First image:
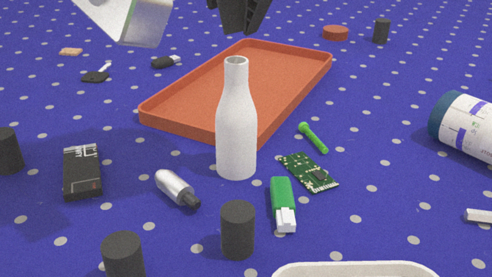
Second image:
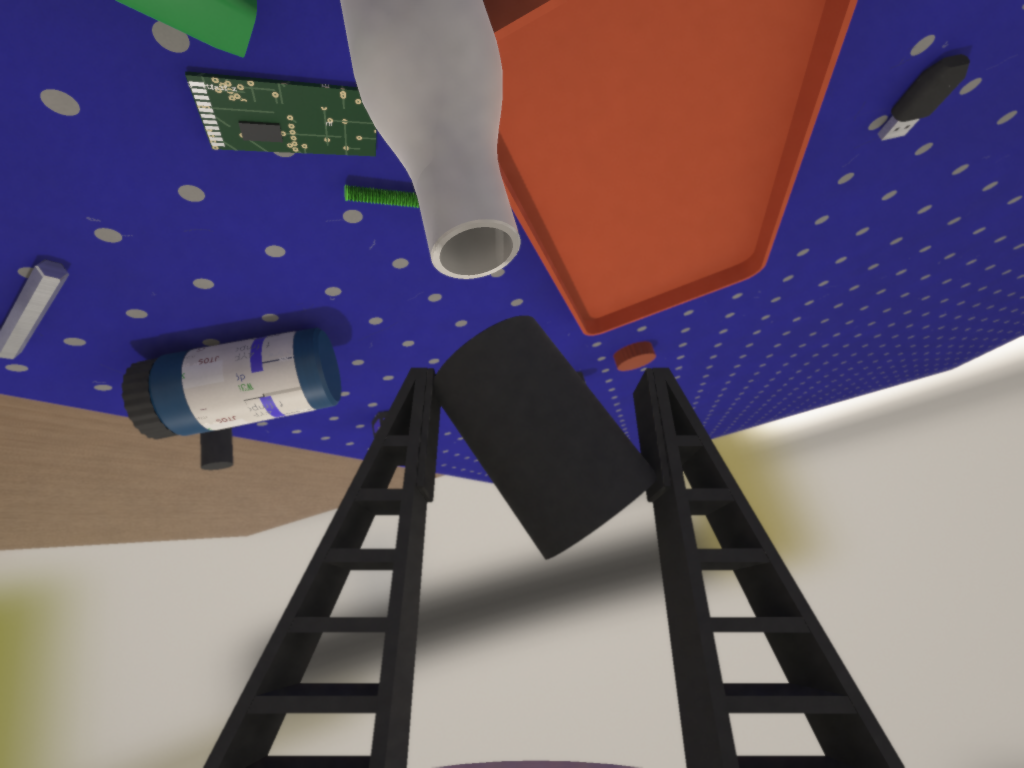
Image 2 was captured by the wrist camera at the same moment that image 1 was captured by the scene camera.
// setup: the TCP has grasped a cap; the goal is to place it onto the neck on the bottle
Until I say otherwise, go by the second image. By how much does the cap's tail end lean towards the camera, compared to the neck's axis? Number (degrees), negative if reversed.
-3
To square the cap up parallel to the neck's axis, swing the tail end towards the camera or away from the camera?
Towards
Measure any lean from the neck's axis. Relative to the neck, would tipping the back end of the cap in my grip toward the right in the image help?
No
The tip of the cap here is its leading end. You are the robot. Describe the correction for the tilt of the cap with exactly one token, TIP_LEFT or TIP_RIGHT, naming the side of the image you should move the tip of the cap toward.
TIP_RIGHT
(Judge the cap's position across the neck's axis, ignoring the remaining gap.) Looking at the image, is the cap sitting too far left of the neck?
Yes
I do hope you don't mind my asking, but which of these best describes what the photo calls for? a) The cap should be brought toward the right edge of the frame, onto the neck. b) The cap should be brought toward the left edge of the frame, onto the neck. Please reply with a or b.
a
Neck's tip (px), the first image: [236, 59]
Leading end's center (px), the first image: [239, 31]
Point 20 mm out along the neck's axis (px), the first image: [236, 31]
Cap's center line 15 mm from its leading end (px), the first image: [234, 8]
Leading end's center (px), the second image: [484, 357]
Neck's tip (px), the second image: [476, 252]
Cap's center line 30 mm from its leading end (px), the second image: [594, 508]
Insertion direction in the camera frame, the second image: [-0.24, -0.91, 0.33]
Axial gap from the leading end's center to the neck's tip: 2.06 cm
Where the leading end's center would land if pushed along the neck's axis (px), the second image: [459, 256]
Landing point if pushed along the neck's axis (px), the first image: [239, 61]
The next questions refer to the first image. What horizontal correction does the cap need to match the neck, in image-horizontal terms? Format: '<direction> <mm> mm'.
left 2.2 mm
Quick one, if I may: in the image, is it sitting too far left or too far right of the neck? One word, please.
right
